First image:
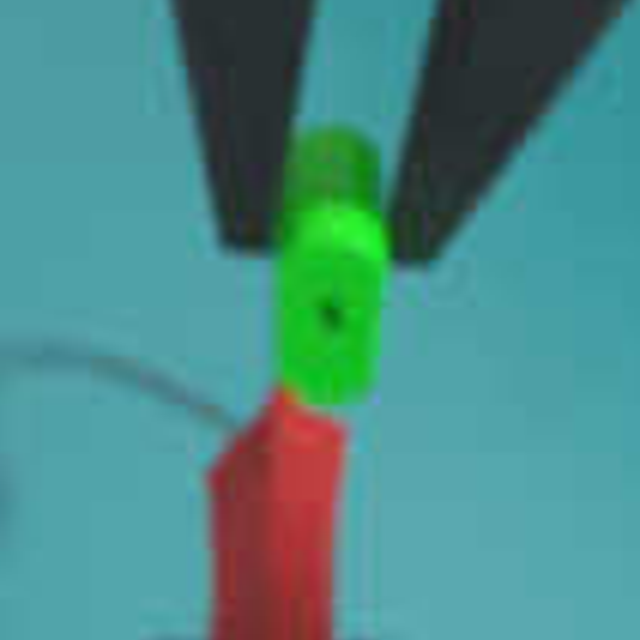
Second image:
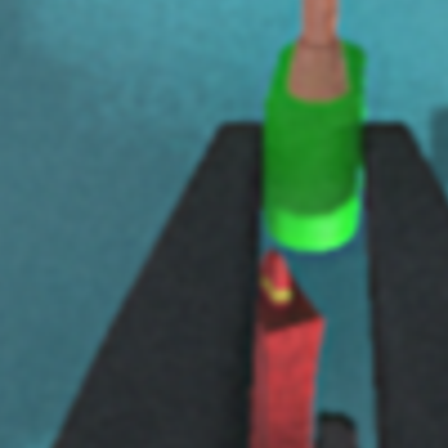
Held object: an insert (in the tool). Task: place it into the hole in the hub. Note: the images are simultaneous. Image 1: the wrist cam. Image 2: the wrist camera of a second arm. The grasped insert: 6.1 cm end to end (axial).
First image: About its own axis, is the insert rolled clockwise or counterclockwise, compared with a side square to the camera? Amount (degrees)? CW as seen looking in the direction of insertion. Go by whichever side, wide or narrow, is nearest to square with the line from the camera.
Can't tell exactly from this view: probably between 58 degrees clockwise and 15 degrees clockwise. A closer look or another angle would help.
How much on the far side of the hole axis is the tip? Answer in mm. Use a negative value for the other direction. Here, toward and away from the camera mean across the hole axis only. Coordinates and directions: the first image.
+0.6
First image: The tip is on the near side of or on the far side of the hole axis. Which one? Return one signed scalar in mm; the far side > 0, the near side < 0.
+0.6
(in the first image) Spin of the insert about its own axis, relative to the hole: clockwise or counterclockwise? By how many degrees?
Hard to tell from this view: probably between 55 degrees clockwise and 12 degrees clockwise. A closer look or another angle would help.
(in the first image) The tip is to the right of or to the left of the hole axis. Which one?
Left
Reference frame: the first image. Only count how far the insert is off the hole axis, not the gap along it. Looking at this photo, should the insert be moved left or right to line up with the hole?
It should be moved right.
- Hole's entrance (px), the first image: (330, 317)
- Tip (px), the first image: (276, 389)
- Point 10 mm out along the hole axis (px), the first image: (331, 394)
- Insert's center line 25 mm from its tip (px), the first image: (270, 606)
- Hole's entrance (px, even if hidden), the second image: (316, 201)
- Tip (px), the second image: (274, 253)
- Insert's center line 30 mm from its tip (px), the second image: (274, 419)
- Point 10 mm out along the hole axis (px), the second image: (315, 265)
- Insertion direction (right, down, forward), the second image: [0.01, -0.87, -0.49]
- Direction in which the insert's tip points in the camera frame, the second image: [0.02, -0.87, -0.49]
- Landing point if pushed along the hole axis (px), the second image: (274, 195)
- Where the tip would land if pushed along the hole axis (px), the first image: (277, 321)
